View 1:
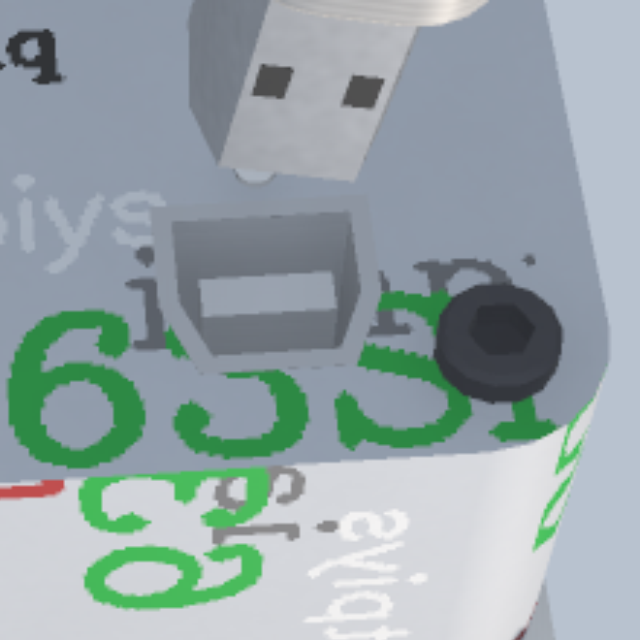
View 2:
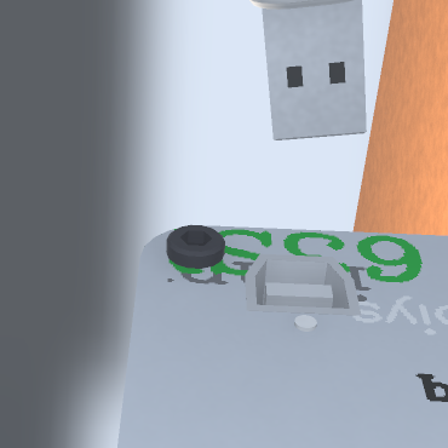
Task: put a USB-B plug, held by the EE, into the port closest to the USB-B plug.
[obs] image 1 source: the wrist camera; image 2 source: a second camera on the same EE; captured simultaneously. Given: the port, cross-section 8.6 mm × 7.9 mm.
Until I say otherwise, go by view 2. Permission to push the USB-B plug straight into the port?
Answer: No. Swing the USB-B plug's back end 10 degrees right, pivoting on its tip. Twist it 4 degrees counterclockwise, as seen from its back end. Move the USB-B plug 3 mm closer to the camera. Then push it straight in.
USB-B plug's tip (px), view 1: x=283, y=104
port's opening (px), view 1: x=268, y=283
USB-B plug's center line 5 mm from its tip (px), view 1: x=311, y=23
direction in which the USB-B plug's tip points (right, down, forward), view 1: [-0.17, 0.41, 0.90]
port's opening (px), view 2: x=300, y=283
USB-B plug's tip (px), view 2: x=319, y=122
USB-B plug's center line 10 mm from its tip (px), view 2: x=312, y=11
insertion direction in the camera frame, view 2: [-0.03, 0.82, 0.57]
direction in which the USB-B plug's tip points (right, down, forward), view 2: [0.13, 0.85, 0.51]
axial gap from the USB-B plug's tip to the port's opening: 16 mm
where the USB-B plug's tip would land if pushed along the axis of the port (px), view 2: x=301, y=267
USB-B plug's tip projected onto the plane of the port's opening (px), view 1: x=267, y=331
